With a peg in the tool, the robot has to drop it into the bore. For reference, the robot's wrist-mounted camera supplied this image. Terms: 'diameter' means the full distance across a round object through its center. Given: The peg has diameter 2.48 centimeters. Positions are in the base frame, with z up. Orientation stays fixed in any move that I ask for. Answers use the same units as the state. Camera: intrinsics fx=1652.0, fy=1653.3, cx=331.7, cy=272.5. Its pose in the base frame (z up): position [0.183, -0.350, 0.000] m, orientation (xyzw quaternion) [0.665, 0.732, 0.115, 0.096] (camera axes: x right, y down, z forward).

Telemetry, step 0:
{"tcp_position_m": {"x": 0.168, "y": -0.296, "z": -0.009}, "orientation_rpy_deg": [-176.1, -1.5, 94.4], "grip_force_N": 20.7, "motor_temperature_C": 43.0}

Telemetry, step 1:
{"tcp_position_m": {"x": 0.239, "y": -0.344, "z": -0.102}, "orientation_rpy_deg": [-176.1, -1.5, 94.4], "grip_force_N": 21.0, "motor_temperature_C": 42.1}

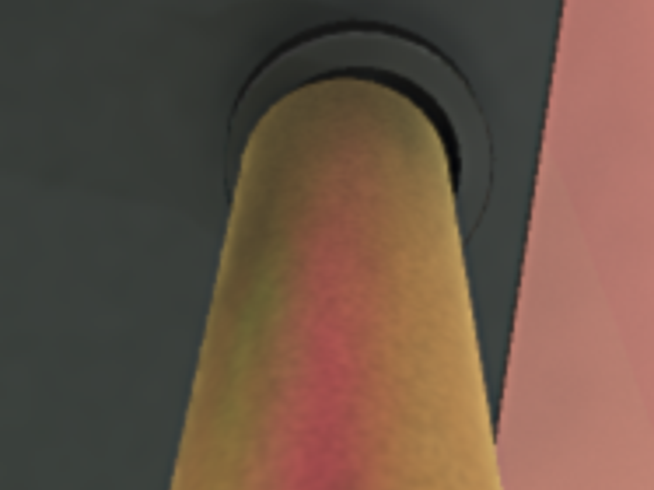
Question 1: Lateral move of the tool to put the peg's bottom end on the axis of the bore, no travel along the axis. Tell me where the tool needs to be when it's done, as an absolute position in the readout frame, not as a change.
{"x": 0.238, "y": -0.342, "z": -0.102}
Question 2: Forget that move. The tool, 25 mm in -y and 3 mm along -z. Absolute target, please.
{"x": 0.239, "y": -0.369, "z": -0.105}
